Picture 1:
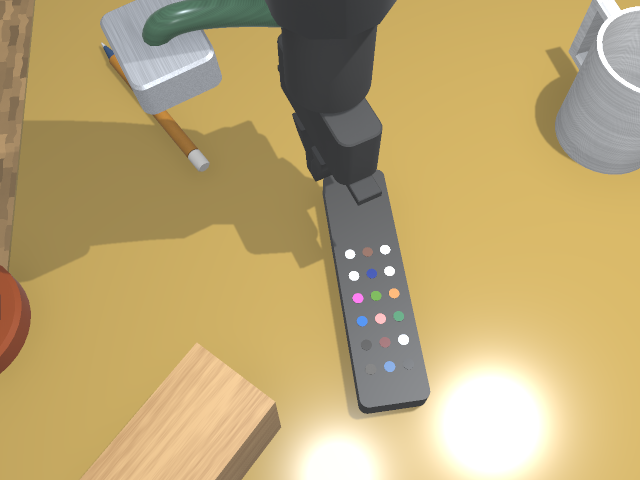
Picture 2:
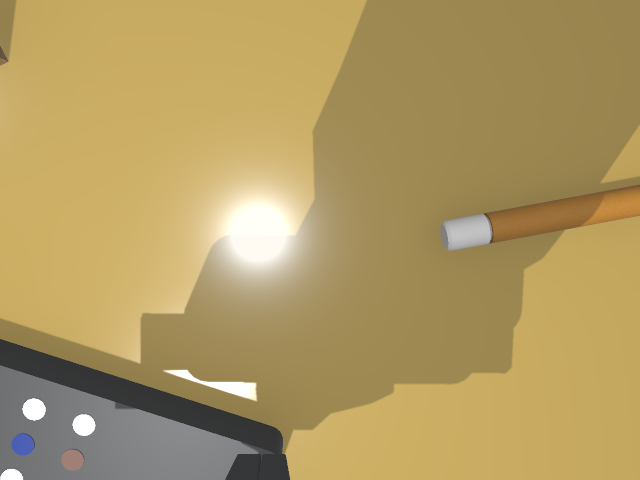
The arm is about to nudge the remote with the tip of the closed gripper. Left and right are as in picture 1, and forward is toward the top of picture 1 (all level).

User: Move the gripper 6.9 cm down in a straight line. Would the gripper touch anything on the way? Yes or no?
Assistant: Yes
